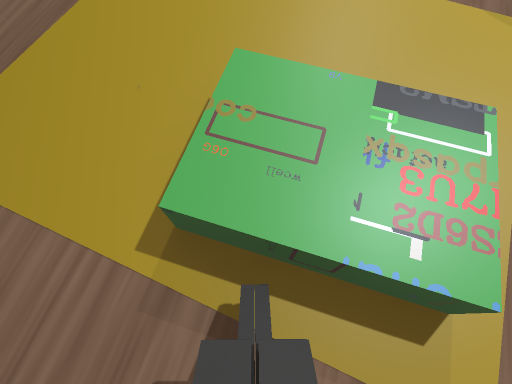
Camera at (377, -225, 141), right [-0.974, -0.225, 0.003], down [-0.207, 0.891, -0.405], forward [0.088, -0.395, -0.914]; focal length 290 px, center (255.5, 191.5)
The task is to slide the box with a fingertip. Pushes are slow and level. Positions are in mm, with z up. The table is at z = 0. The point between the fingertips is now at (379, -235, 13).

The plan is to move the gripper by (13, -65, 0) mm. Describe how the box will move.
It slides, and turns clockwise by about 30° (seen from above).

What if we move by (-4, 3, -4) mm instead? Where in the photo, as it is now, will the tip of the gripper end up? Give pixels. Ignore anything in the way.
(261, 303)
